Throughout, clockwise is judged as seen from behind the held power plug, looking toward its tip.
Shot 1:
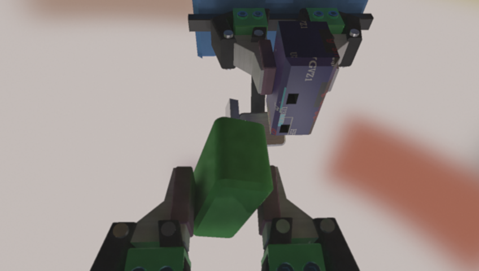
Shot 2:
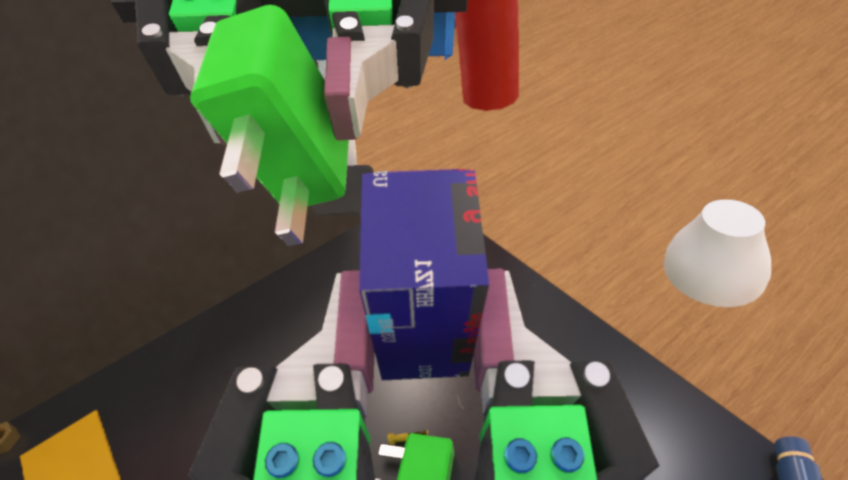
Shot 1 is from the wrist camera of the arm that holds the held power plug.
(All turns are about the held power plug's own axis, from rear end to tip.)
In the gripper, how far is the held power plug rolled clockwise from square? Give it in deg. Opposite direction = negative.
17.0
